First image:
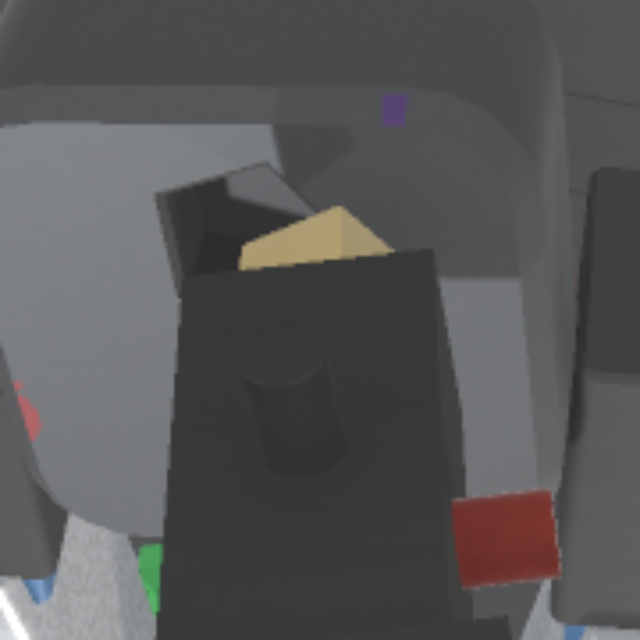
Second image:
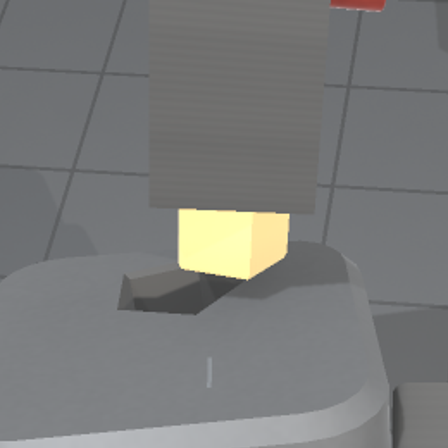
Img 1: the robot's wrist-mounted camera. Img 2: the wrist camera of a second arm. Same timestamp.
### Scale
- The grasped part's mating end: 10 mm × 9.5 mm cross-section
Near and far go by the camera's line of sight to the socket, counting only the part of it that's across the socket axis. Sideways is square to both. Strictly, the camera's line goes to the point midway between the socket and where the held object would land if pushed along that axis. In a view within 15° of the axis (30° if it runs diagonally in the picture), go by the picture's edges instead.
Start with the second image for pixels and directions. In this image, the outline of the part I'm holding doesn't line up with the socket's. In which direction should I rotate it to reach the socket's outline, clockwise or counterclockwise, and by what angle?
Clockwise, 2.6°.

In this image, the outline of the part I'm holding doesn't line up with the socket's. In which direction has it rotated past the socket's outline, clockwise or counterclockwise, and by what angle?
Counterclockwise, 2.6°.

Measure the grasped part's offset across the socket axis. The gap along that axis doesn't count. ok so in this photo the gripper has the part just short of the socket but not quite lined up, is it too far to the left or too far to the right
too far to the right
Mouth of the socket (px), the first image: (250, 247)
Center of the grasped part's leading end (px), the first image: (327, 279)
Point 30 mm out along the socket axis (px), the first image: (143, 605)
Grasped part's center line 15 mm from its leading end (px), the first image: (326, 443)
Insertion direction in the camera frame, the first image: [0.01, -0.72, 0.70]
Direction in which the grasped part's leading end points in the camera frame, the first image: [-0.13, -0.71, 0.70]
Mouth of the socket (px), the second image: (176, 286)
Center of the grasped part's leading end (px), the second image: (227, 256)
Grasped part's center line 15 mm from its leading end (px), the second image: (233, 87)
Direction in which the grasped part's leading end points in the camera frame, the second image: [-0.12, 0.85, 0.52]
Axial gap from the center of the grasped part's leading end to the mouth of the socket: 2.7 mm
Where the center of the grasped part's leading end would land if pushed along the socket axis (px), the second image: (230, 283)
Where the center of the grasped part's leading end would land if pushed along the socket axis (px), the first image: (334, 251)
